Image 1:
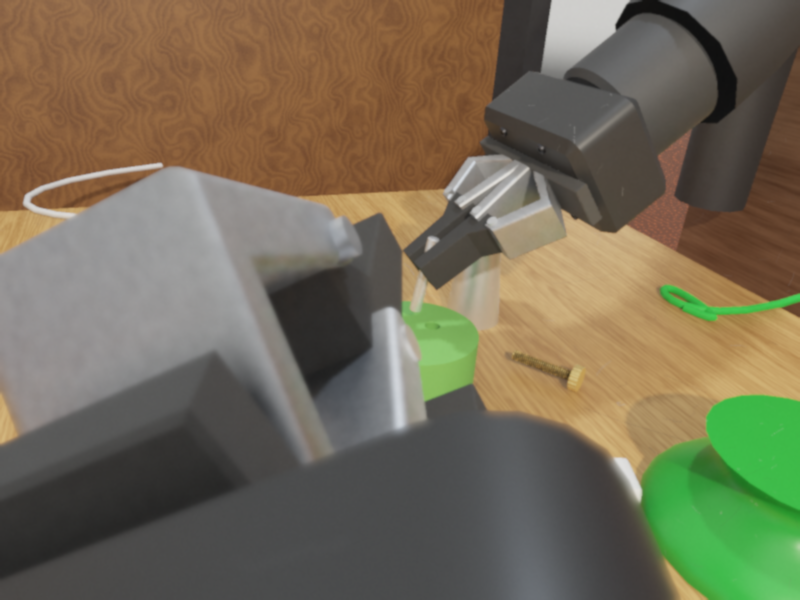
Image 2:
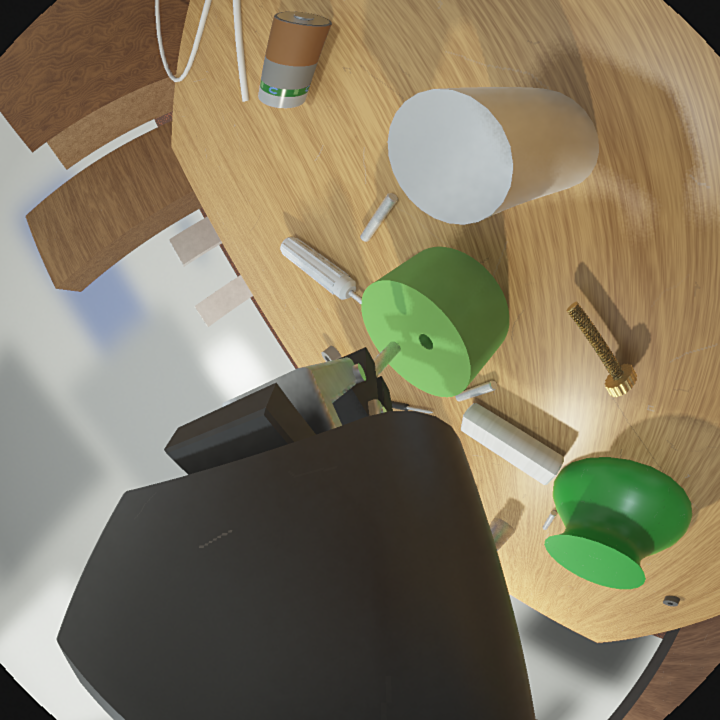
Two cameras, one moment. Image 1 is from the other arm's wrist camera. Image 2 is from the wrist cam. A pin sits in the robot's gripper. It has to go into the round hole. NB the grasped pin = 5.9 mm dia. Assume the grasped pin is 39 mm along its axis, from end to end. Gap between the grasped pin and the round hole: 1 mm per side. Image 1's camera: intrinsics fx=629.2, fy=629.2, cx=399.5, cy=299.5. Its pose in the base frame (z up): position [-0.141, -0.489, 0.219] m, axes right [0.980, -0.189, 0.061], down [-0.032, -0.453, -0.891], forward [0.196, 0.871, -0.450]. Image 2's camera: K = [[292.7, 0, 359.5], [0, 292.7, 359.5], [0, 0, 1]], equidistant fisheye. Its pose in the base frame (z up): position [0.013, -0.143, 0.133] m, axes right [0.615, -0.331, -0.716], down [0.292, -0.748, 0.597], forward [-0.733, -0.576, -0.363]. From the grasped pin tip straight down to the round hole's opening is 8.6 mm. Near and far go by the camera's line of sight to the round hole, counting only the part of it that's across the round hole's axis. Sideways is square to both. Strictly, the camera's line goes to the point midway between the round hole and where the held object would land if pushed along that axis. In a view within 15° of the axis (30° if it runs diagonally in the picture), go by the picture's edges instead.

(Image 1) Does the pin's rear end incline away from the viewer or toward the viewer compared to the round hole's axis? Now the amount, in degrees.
Away, 5°
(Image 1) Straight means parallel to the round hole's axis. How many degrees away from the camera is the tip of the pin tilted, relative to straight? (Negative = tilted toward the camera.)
-5°
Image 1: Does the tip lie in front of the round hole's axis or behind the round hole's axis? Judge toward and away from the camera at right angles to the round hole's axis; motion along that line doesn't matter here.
In front
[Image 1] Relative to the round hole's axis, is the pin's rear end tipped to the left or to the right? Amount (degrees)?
Right, 9°
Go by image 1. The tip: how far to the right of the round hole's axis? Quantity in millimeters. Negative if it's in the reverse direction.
-9.6
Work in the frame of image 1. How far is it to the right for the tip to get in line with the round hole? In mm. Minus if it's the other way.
+9.6
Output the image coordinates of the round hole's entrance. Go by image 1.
(432, 325)
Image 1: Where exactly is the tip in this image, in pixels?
(414, 310)
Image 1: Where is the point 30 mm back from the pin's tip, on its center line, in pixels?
(429, 255)
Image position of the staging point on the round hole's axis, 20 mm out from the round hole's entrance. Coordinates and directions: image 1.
(435, 290)
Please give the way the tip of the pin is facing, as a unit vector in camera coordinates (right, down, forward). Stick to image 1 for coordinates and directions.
[-0.23, 0.90, 0.37]
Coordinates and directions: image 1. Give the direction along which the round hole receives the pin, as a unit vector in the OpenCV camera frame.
[-0.06, 0.89, 0.45]
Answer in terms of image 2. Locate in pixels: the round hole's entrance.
(425, 341)
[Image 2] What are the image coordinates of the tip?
(395, 346)
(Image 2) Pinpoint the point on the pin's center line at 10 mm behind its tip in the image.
(382, 360)
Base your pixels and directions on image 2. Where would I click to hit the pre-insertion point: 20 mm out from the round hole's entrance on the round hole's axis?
(394, 370)
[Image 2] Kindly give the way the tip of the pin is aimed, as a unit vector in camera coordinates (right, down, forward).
[0.61, -0.61, 0.51]
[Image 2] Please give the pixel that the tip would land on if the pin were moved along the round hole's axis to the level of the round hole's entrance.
(408, 334)
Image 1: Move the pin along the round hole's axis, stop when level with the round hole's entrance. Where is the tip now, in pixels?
(413, 325)
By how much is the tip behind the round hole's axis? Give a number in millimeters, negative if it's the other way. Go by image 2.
+6.6
